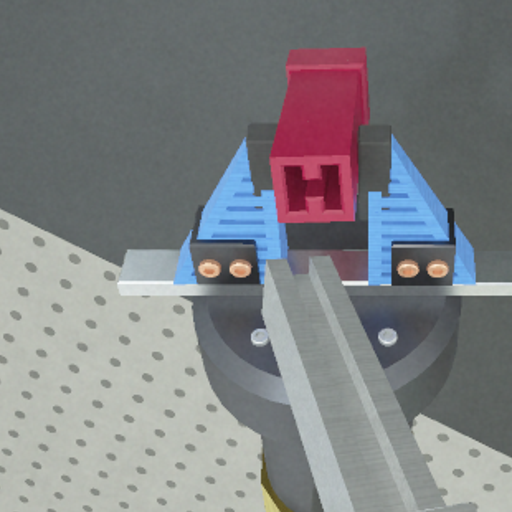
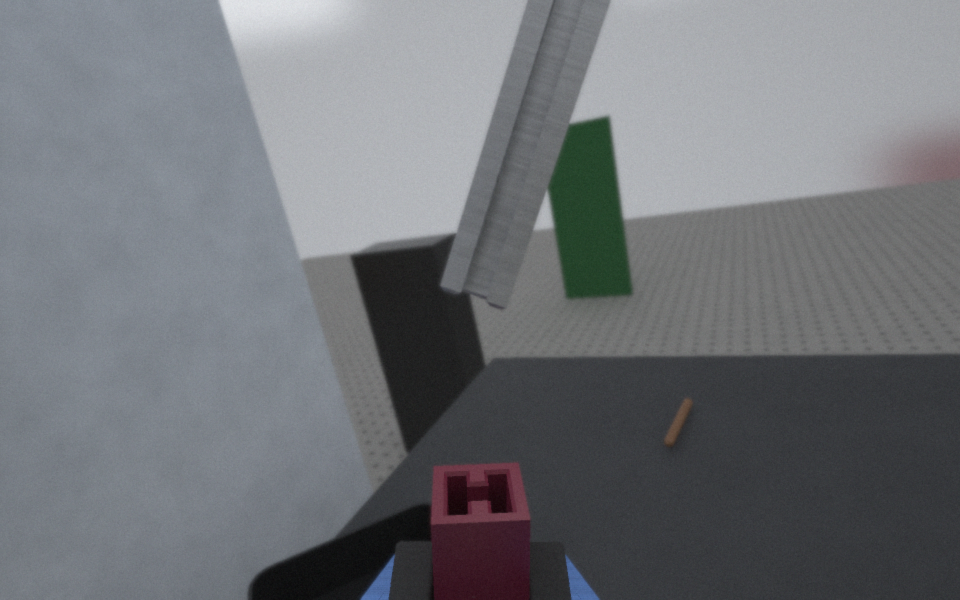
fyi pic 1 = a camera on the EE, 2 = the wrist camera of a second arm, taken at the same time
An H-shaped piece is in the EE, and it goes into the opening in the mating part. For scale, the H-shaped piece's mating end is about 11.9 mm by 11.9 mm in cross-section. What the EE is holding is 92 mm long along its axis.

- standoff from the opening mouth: 38 mm
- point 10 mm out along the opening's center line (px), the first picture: [308, 214]
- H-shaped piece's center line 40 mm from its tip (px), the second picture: [550, 66]

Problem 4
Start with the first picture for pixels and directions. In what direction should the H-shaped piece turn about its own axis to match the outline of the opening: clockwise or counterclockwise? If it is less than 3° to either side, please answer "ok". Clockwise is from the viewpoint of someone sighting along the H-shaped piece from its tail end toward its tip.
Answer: counterclockwise

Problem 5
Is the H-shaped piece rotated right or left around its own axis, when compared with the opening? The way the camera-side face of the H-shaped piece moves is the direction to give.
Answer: right
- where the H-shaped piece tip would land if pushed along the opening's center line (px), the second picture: [479, 478]
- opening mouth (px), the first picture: [313, 189]

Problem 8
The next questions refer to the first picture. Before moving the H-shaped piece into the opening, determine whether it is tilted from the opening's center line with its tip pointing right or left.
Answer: left

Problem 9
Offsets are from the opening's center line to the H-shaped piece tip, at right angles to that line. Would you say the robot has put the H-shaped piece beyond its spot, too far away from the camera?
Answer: No

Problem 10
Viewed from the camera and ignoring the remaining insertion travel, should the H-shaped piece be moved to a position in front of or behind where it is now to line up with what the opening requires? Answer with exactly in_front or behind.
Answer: behind
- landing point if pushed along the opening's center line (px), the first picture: [313, 175]

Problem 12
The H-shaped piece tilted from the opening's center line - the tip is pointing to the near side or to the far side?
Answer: far side

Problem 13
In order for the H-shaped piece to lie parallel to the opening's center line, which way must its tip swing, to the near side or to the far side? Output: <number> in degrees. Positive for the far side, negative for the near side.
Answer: -7
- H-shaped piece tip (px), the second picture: [476, 294]
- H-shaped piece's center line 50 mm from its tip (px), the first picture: [370, 477]
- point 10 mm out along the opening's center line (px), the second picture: [477, 445]
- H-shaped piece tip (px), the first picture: [294, 282]
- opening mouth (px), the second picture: [478, 490]

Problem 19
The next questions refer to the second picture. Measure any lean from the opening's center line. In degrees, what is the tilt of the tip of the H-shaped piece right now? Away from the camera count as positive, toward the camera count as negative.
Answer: -3°

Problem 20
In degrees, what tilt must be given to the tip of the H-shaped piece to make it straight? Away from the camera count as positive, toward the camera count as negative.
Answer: +3°
